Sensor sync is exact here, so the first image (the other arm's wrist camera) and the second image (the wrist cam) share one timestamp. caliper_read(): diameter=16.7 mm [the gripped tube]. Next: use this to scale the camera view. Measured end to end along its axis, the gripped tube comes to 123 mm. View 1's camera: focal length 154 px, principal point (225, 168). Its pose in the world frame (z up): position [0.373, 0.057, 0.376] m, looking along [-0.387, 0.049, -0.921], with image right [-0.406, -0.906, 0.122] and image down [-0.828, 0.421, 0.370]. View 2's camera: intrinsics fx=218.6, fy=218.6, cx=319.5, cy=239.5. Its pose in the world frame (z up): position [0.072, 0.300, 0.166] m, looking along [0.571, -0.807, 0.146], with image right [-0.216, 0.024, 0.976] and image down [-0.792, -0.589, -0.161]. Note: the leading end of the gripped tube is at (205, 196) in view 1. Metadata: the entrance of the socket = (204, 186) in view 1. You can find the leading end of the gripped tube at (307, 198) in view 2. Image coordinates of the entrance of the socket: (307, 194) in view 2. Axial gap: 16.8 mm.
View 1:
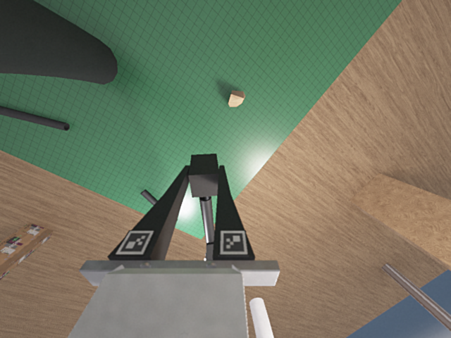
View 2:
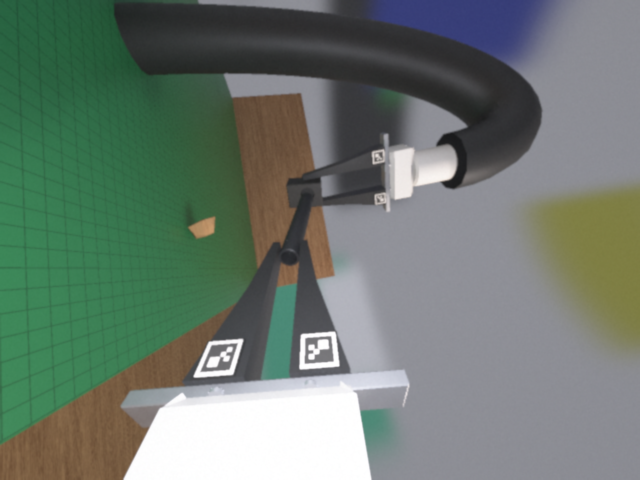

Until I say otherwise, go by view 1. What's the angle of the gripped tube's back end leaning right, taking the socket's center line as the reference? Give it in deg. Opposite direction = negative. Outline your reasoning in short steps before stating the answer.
Leading end at (205, 196)
50 mm back along its center line: (207, 218)
If it were straight, that would be at (207, 220)
The difference has a component of 0.7 px right
At about 0.67 px/mm, that's 0.7 / 0.67 = 1.0 mm
Its back end leans asin(1.0 / 50) = 1° that way, so its leading end points left
Answer: +1
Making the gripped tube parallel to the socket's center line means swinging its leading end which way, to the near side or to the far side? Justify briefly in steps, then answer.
Leading end at (205, 196)
50 mm back along its center line: (207, 218)
If it were straight, that would be at (207, 220)
The difference has a component of 2.1 px to the far side
At about 0.54 px/mm, that's 2.1 / 0.54 = 3.9 mm
Its back end leans asin(3.9 / 50) = 4° that way, so its leading end points to the near side
Answer: far side
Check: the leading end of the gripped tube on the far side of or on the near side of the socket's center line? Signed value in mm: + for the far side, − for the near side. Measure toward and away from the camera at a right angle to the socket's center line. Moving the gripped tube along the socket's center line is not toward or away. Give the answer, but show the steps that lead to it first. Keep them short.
View 1: leading end at (205, 196), socket at (204, 186)
View 2: leading end at (307, 198), socket at (307, 194)
Let g be the gap along the axis, d the offset away from view 1's camera, and s the offset to the right in view 1
s ≈ 0.0 mm
In view 1 it looks 12.9 mm out along the axis: 0.77 g - 0.64 d = 12.9
In view 2 it looks 0.0 mm across the axis (right is positive): -0.99 d + 0.15 s = 0.0
Solving: g = 16.8 mm, d = 0.0 mm
Answer: 0.0
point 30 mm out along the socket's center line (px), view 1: (205, 203)
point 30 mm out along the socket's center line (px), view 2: (306, 202)
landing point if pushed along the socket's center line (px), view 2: (307, 194)
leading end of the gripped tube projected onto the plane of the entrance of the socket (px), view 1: (204, 186)
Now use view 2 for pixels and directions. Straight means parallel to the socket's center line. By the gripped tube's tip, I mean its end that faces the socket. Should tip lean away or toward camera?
away
